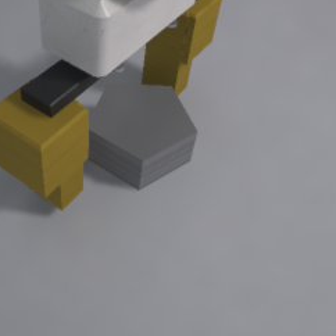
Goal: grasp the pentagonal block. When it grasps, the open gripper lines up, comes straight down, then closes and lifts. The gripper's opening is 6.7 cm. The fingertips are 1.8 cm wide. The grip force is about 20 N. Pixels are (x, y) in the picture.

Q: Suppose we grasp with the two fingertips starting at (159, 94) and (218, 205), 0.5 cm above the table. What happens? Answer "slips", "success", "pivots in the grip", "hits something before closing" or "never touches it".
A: success
